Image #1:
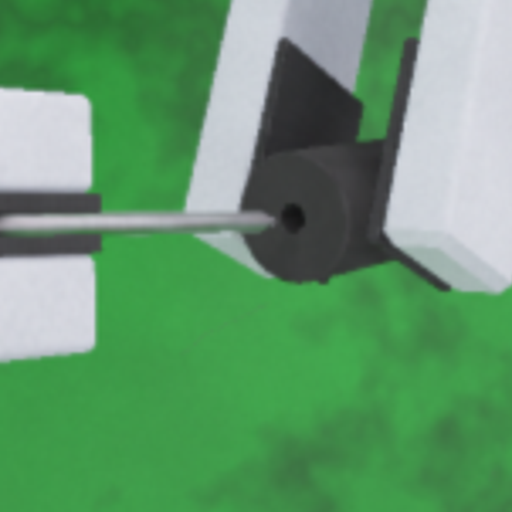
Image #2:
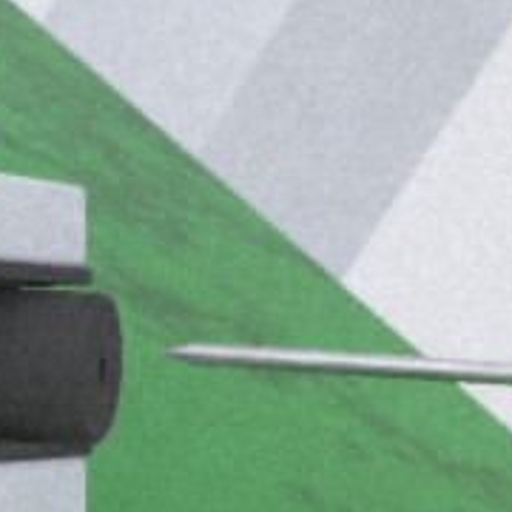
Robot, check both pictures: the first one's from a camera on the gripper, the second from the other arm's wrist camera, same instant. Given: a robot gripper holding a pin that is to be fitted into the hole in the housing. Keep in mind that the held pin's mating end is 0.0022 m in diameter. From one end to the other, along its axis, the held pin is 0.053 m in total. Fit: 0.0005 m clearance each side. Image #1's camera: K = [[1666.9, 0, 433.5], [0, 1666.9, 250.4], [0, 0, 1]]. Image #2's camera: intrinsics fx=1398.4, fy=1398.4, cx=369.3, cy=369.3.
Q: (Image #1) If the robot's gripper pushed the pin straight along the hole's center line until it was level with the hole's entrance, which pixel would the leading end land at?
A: (306, 215)
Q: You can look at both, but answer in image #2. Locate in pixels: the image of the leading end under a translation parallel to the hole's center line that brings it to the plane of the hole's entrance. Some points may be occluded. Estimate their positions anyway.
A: (103, 348)
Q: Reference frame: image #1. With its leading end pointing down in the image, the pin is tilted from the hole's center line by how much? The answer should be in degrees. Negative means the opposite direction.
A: 6
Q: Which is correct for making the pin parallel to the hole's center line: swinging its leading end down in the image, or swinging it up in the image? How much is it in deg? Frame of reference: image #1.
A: 6° up
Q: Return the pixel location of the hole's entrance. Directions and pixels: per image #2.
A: (103, 369)
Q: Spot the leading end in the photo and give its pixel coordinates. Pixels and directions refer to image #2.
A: (162, 352)
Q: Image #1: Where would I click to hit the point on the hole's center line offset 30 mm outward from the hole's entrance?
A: (118, 252)
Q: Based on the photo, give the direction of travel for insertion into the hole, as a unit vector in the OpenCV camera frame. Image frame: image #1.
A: [0.49, -0.13, 0.86]
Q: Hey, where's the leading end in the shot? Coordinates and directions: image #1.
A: (276, 221)
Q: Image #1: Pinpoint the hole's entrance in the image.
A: (291, 218)
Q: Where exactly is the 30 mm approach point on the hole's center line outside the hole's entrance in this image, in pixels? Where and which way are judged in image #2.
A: (405, 386)
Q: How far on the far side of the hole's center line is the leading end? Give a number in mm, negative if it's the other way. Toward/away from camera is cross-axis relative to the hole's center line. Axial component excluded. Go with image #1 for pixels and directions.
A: -2.0
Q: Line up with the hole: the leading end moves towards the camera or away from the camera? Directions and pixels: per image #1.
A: away
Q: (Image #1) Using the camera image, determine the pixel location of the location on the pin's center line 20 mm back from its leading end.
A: (159, 223)
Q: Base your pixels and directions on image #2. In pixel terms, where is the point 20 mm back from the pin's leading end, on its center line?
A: (361, 364)
